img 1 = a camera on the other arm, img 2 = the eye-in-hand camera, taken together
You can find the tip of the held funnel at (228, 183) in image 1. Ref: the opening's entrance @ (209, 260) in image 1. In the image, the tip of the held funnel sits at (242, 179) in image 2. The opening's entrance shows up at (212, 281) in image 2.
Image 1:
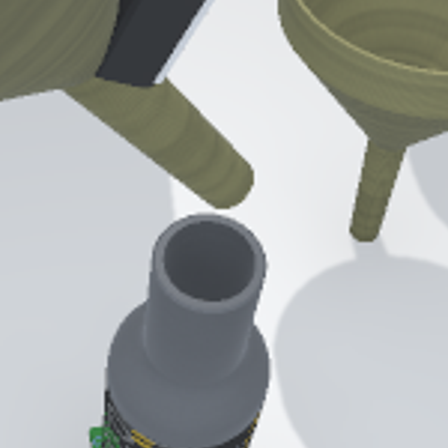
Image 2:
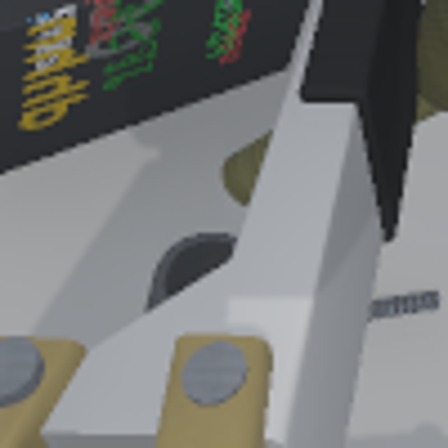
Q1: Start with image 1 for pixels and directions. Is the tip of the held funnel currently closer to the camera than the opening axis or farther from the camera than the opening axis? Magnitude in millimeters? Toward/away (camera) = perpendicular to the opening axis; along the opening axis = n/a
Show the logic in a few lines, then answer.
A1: Image 1: tip at (228, 183), opening at (209, 260)
Image 2: tip at (242, 179), opening at (212, 281)
Let g be the gap along the axis, d the offset away from image 1's camera, and s the offset to the right in image 1
s ≈ 0.4 mm
In image 1 it looks 9.1 mm out along the axis: 0.51 g + 0.86 d = 9.1
In image 2 it looks 12.0 mm out along the axis: 0.51 g - 0.83 d + 0.23 s = 12.0
Solving: g = 20.6 mm, d = -1.7 mm
=> Closer, 1.7 mm

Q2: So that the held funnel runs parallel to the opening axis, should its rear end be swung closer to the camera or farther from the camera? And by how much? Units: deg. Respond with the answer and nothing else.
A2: Farther, 13°

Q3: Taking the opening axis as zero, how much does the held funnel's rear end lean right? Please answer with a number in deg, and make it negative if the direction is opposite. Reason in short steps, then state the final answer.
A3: Tip at (228, 183)
30 mm back along its center line: (82, 51)
If it were straight, that would be at (264, 2)
The difference has a component of 169.9 px left
At about 10.65 px/mm, that's 169.9 / 10.65 = 16.0 mm
Its rear end leans asin(16.0 / 30) = 32° that way, so its tip points right
=> -32

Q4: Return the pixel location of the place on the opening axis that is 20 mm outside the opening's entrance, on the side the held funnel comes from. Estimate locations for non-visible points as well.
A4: (226, 173)

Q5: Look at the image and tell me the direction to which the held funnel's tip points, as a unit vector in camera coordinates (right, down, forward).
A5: [0.49, 0.38, 0.78]

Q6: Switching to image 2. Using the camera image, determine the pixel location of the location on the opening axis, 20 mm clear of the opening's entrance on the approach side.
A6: (237, 195)

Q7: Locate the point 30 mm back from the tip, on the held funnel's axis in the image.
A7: (427, 78)

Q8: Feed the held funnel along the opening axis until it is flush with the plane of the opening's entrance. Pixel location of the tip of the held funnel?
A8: (216, 269)

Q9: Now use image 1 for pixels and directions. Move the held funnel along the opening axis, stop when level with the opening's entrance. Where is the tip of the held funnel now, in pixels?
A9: (210, 272)

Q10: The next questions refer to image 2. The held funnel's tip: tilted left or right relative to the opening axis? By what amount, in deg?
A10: Left, 34°

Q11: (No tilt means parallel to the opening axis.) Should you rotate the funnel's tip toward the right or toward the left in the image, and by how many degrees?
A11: Toward the right, 34°
